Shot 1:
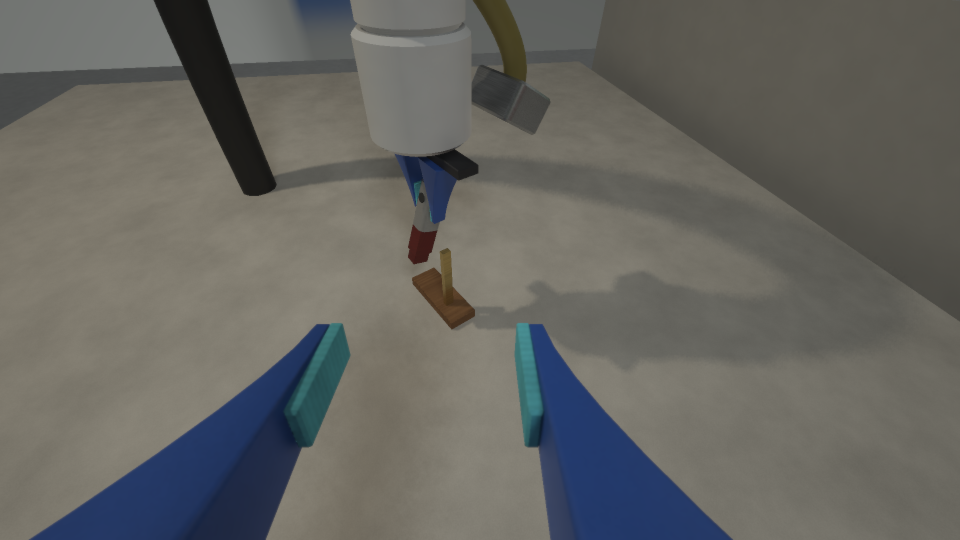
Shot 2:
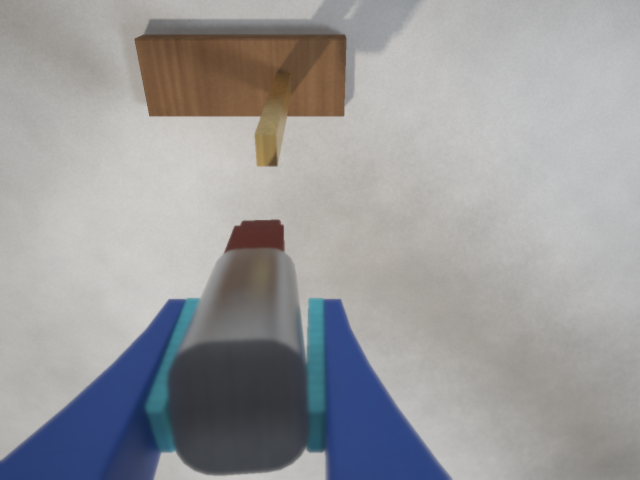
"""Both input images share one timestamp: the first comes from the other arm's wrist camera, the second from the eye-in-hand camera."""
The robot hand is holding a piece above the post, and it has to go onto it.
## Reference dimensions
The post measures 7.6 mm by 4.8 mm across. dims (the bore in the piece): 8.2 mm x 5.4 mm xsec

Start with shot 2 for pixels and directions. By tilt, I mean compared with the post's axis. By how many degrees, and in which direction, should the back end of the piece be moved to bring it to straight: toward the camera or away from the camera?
16.9°, away from the camera
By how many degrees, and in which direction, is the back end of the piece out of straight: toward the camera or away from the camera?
16.9°, toward the camera
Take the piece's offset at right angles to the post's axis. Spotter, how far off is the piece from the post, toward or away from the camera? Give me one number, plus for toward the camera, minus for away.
-23.6 mm
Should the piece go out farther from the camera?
No
